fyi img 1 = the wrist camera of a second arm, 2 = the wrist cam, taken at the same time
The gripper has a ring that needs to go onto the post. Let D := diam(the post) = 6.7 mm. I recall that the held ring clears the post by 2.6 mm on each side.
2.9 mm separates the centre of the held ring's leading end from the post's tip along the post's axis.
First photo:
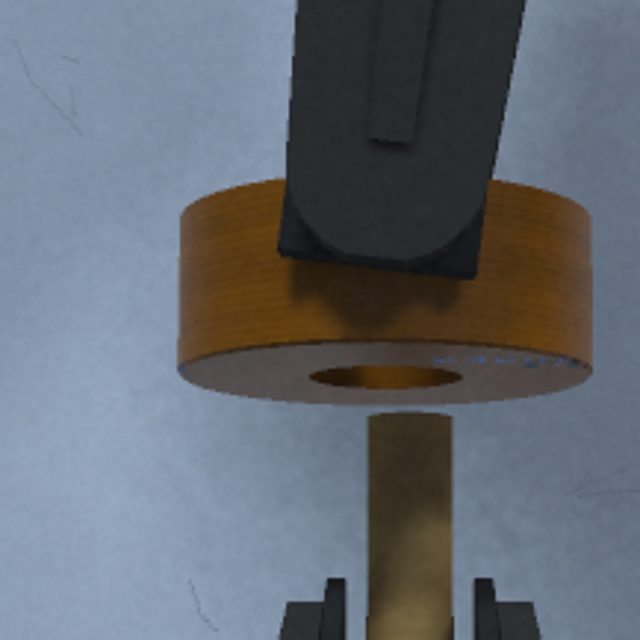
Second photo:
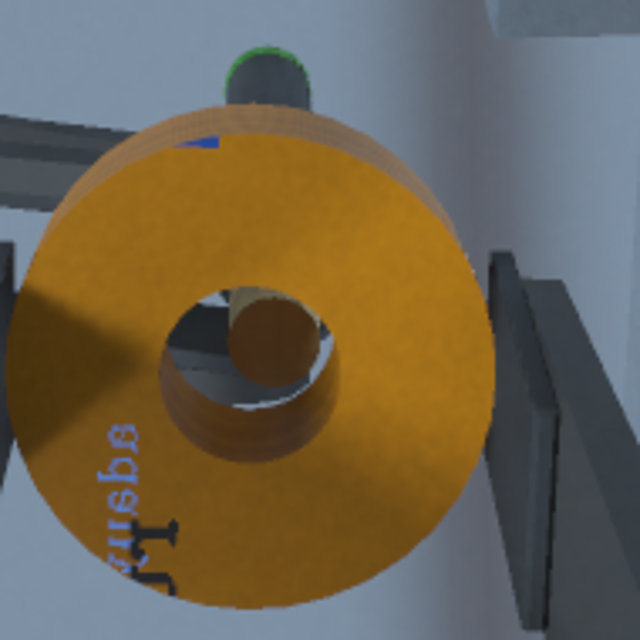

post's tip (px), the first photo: [409, 417]
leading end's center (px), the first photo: [385, 377]
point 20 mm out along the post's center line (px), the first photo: [409, 168]
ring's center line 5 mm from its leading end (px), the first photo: [385, 314]
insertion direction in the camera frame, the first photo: [0.00, 0.99, -0.14]
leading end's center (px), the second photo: [250, 327]
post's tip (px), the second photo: [274, 342]
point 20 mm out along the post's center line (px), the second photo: [276, 426]
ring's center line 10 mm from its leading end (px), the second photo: [250, 366]
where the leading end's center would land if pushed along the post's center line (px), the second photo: [250, 316]
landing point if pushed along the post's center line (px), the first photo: [385, 414]
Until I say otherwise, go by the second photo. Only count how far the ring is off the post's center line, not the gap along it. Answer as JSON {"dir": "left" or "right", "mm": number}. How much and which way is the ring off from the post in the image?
{"dir": "left", "mm": 1.7}
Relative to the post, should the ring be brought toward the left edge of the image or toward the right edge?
It should be brought toward the right edge.
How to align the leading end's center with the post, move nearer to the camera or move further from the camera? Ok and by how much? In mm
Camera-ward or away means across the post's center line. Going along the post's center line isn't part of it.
further, 1.9 mm
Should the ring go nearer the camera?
No
